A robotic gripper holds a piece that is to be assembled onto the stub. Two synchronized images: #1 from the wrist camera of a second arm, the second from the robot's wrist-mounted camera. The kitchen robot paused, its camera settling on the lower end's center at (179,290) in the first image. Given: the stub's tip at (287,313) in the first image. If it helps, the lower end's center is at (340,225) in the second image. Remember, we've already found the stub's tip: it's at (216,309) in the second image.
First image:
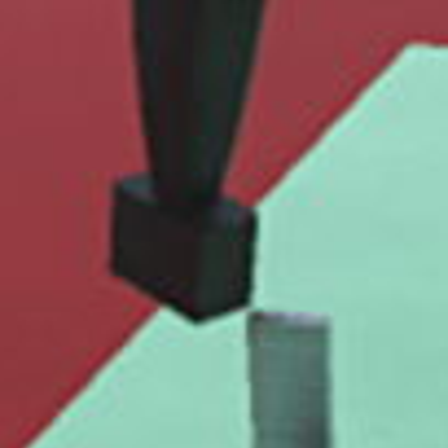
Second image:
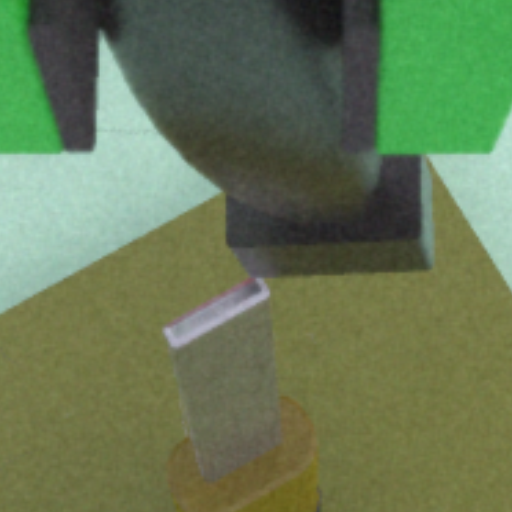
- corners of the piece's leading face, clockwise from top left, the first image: (105,273), (164,253), (254,307), (195,329)
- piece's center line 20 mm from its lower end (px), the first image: (190,116)
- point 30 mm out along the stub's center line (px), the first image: (274,37)
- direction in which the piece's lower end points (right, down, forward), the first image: [-0.04, 0.86, 0.50]
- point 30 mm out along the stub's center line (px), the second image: (196,194)
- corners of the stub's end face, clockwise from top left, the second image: (169,327), (256,279), (262,290), (175,339)
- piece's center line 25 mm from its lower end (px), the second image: (297,141)
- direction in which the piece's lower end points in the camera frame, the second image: [0.12, 0.33, 0.94]
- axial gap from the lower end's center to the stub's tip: 1.7 mm
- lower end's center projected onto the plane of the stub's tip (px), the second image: (339,231)
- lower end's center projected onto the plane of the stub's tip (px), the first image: (180,305)
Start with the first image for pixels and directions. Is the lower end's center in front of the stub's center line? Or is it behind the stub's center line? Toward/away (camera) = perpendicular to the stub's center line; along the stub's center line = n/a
behind
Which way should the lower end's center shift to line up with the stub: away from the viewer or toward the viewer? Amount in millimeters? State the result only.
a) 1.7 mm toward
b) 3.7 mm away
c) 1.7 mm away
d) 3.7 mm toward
d
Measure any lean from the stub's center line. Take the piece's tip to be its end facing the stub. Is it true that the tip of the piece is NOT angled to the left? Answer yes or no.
no
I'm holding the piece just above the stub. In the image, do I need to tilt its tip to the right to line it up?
Yes
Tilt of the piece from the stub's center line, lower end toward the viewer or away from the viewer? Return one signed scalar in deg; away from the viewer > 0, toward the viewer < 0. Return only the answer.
3.4
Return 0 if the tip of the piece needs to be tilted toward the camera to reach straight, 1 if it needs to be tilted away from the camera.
0
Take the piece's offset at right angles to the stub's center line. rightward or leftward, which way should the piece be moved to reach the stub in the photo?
rightward
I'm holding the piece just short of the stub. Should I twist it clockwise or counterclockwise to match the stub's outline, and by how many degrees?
Counterclockwise, 29.4 degrees.
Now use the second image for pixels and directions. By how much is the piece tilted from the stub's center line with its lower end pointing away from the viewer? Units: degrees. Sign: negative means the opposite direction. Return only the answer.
2.6
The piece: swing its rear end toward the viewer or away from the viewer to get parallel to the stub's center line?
away
